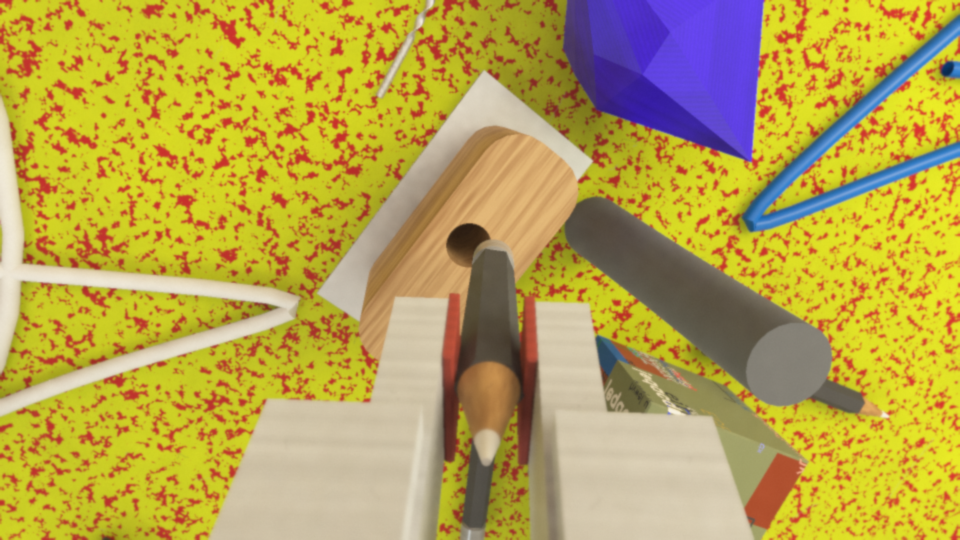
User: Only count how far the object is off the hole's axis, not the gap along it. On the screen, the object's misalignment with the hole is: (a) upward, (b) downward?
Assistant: (a) upward

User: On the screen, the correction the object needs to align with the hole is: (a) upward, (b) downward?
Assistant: (b) downward

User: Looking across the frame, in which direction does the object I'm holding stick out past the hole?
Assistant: To the right.

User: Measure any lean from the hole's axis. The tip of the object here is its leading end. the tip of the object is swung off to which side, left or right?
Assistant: right

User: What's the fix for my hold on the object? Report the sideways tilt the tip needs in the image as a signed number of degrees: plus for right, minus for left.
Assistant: -8°
